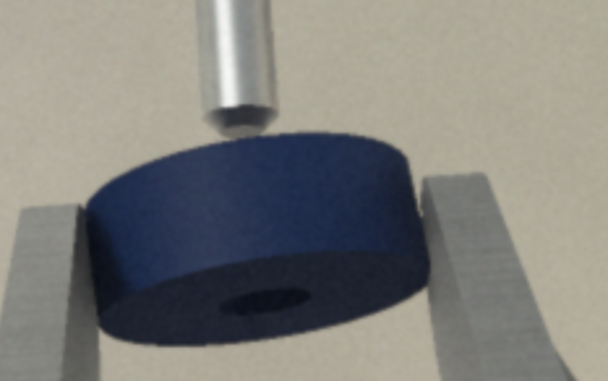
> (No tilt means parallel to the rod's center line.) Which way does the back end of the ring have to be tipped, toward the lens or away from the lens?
Away from the lens
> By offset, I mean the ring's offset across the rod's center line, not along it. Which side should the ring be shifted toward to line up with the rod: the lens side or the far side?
the far side
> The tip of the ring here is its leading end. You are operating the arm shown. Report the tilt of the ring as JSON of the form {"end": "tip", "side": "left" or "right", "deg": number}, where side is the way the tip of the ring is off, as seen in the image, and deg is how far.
{"end": "tip", "side": "left", "deg": 6}
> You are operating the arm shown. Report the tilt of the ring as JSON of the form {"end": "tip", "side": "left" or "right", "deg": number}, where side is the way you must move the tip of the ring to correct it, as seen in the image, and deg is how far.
{"end": "tip", "side": "right", "deg": 6}
